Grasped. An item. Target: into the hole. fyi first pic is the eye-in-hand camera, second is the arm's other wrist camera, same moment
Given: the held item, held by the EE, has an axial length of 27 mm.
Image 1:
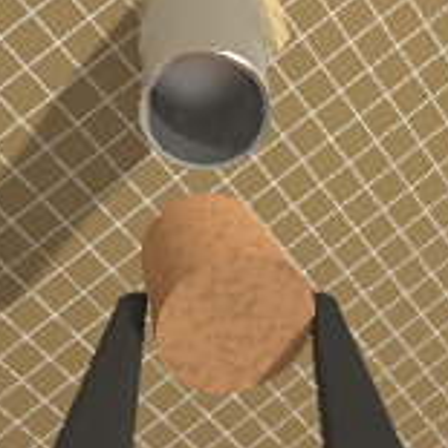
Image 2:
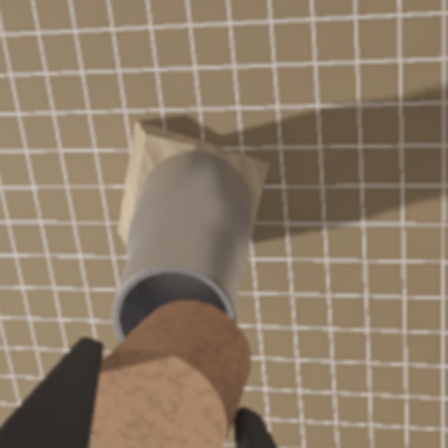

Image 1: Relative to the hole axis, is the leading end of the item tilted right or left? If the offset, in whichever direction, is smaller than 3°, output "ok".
left
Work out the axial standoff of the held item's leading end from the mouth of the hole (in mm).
35.2
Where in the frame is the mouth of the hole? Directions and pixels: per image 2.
x=174, y=321
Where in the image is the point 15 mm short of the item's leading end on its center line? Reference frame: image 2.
x=173, y=387
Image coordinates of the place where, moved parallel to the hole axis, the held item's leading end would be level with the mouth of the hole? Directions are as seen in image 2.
x=205, y=279
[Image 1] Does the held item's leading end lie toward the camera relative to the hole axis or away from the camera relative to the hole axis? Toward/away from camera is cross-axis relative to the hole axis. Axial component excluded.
away
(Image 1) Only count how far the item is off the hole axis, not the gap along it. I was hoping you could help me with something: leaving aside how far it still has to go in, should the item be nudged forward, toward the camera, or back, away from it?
forward
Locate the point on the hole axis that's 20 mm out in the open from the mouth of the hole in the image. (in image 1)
x=206, y=151
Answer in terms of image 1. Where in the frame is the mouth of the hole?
x=205, y=112
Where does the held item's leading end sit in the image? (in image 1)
x=201, y=248
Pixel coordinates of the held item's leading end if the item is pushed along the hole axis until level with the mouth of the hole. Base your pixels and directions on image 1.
x=200, y=167
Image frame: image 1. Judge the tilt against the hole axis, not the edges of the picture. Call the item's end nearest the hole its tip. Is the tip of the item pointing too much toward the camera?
No
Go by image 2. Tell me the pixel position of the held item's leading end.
x=194, y=354
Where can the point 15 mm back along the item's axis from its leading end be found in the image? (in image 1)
x=219, y=288
